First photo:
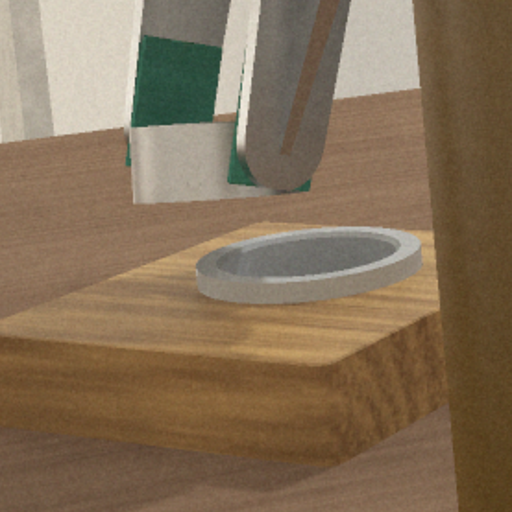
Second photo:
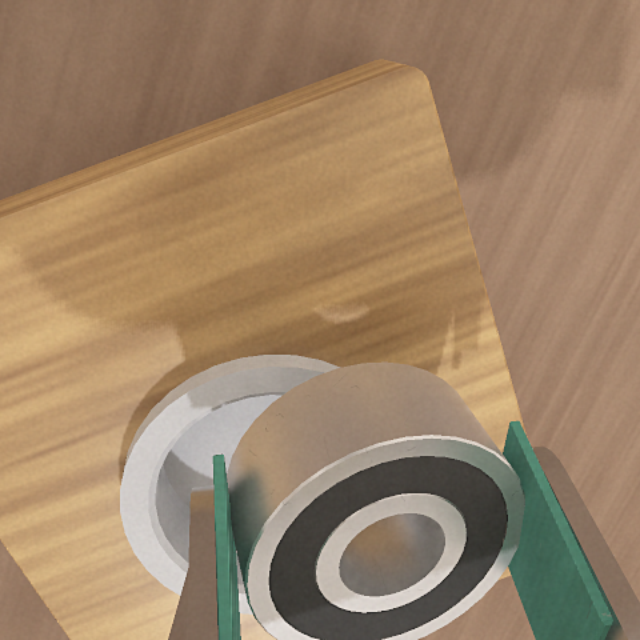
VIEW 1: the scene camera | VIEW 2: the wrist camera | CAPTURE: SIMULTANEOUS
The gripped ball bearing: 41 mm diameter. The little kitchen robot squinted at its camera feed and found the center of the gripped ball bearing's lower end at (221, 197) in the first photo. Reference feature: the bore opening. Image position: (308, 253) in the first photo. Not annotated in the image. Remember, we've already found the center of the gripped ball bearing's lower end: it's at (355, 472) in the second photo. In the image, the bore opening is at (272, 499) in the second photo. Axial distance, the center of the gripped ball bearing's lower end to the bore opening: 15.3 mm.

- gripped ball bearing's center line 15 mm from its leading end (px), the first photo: (218, 134)
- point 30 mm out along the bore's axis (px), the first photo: (296, 130)
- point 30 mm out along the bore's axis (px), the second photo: (287, 623)
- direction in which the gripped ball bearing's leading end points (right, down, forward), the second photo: [-0.29, -0.48, 0.83]
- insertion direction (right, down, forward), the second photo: [-0.17, -0.38, 0.91]
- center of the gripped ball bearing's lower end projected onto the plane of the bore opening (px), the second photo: (340, 423)
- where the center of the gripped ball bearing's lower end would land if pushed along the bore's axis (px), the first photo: (228, 259)
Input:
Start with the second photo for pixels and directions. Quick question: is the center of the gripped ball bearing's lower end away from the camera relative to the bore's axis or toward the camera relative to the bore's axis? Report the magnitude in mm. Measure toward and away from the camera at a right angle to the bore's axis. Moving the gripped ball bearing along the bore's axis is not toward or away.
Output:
toward, 13 mm
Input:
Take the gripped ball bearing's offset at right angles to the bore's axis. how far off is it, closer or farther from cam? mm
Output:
closer, 13 mm
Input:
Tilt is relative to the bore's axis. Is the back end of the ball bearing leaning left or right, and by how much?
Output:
Right, 6°
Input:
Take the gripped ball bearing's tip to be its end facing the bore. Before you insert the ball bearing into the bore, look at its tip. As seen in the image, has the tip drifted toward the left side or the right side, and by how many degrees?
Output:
The left side, 6 degrees
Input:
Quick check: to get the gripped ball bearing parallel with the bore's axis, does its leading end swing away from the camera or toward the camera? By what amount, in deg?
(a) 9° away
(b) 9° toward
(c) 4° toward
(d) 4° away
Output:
a
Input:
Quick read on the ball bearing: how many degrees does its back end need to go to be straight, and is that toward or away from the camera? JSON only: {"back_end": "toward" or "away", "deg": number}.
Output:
{"back_end": "toward", "deg": 9}
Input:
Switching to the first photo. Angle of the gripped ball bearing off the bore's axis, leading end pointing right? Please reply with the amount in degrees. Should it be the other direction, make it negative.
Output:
-2
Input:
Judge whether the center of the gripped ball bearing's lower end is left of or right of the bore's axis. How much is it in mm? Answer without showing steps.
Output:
left, 19 mm
